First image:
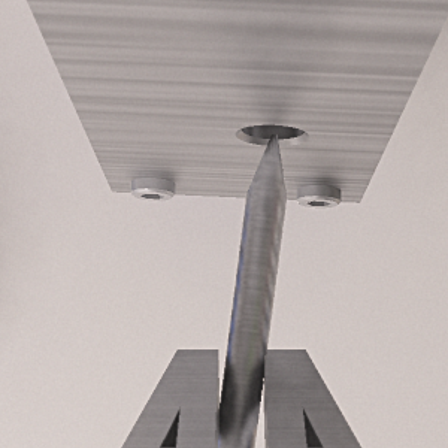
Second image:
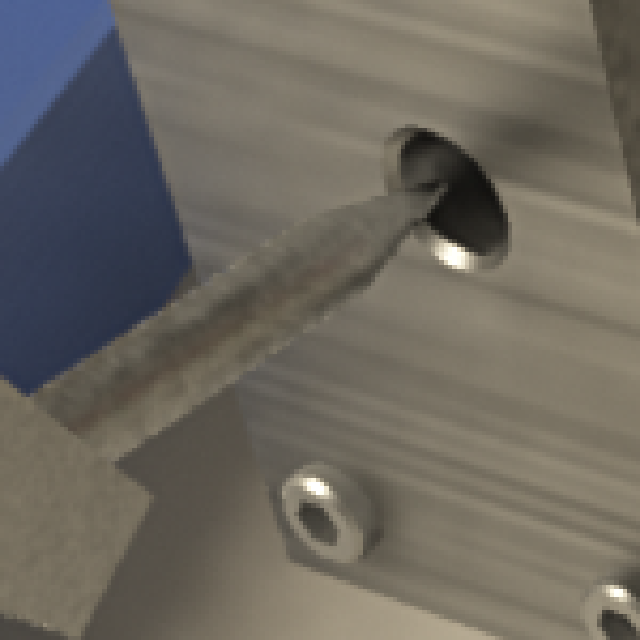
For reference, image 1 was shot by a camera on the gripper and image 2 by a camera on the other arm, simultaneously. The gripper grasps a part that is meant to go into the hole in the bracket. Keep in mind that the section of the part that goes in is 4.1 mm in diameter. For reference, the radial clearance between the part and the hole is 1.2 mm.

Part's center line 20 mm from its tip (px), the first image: [249, 333]
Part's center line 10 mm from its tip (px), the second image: [265, 301]
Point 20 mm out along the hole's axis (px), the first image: [264, 332]
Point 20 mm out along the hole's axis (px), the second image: [97, 429]
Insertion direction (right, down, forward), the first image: [0.04, -1.00, 0.06]
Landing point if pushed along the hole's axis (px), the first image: [274, 133]
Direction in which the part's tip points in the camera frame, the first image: [0.13, -0.99, 0.00]
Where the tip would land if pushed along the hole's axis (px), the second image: [443, 183]

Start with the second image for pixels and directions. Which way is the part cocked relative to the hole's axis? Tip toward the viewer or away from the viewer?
Toward

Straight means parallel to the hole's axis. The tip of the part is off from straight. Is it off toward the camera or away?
toward
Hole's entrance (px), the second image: [445, 200]
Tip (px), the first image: [274, 135]

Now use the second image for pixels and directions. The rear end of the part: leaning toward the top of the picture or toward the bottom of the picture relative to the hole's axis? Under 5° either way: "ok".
ok

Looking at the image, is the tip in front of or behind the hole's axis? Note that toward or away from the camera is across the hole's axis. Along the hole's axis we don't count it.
In front

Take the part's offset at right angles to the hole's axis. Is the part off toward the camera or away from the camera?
toward the camera
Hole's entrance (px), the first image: [272, 135]

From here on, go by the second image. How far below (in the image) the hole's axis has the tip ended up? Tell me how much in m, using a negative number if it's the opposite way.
-0.0007

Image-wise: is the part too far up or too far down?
Too far up
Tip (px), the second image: [440, 185]
